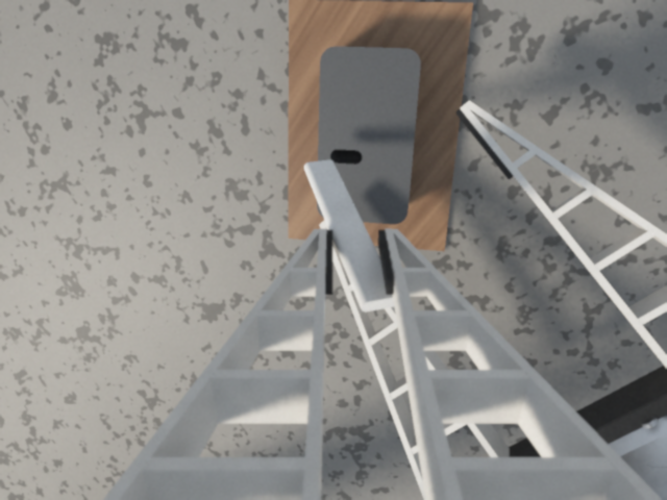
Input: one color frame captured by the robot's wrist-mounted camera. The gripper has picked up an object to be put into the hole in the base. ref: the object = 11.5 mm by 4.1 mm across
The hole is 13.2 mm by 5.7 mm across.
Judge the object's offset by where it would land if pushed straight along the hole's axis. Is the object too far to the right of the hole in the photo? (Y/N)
N

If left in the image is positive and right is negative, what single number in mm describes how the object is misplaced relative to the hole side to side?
+7.8 mm

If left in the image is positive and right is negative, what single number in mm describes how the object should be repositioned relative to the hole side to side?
-7.8 mm

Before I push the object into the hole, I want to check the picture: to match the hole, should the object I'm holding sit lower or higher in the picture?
higher

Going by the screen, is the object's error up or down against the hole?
The error is down on the screen.

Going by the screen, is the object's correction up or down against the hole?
The correction is up on the screen.

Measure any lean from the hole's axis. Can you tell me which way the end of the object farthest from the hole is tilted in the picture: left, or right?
Right

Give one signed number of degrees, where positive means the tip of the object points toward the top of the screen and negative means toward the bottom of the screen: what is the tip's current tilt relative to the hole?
23.2

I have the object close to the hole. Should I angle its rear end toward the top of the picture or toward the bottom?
Top
